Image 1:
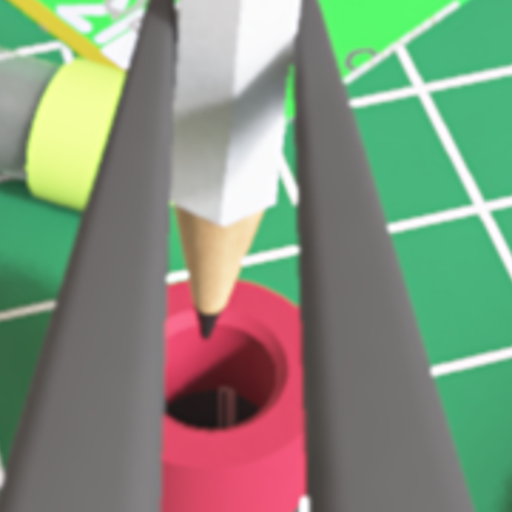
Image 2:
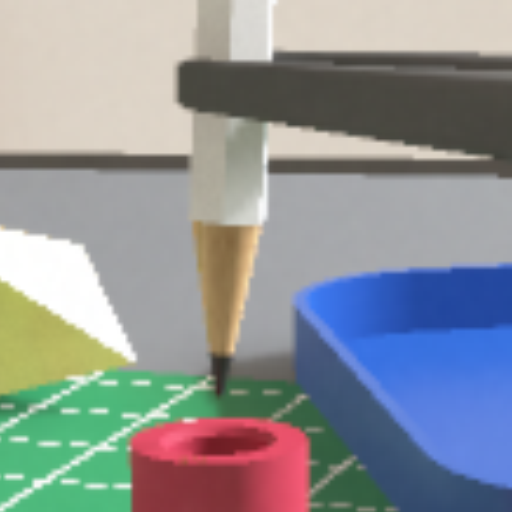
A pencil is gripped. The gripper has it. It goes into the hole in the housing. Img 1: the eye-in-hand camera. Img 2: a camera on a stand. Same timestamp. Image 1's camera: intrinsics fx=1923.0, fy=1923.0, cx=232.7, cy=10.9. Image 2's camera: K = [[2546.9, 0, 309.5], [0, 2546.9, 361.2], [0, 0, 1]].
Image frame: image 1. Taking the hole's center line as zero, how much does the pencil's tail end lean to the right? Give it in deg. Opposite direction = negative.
4

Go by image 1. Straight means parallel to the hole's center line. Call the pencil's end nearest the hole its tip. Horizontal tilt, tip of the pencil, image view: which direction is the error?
Left

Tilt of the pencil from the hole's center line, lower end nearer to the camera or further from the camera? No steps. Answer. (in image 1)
further

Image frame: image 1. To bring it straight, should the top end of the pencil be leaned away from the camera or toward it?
Lean it 2 degrees away from the camera.

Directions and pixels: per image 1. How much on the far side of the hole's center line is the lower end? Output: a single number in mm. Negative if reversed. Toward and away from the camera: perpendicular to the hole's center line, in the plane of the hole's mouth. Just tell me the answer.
-0.7

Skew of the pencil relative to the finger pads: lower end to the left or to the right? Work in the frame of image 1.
left
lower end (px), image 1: (205, 335)
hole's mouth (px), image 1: (211, 368)
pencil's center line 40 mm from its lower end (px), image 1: (232, 49)
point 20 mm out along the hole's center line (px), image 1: (209, 238)
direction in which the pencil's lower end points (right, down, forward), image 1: [-0.07, 0.72, 0.70]
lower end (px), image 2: (219, 395)
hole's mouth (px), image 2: (218, 439)
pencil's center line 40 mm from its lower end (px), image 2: (232, 92)
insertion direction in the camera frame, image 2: [0.01, 0.97, 0.23]
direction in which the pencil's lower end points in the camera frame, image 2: [-0.05, 0.98, 0.19]
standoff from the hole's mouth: 6.3 mm
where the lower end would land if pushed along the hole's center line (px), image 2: (220, 441)
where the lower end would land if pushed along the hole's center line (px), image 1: (206, 374)

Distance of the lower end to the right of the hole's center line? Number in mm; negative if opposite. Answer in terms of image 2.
0.3
